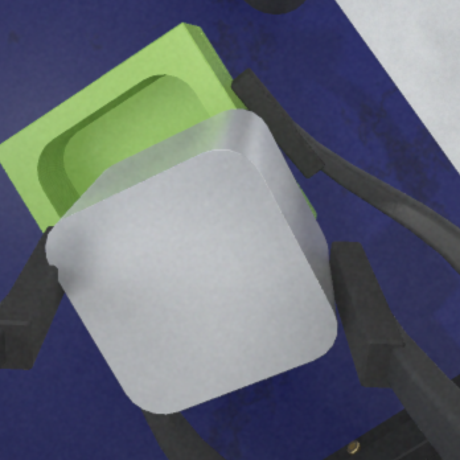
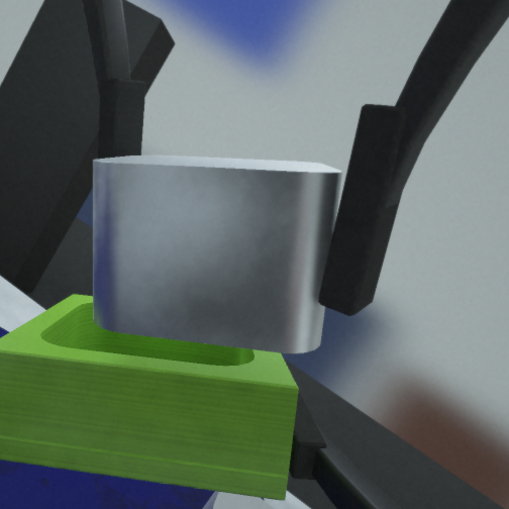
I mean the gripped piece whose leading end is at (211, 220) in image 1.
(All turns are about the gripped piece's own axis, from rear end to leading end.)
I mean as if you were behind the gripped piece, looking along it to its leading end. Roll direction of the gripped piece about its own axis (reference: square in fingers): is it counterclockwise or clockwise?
counterclockwise
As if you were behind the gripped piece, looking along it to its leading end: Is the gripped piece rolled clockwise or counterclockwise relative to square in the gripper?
counterclockwise
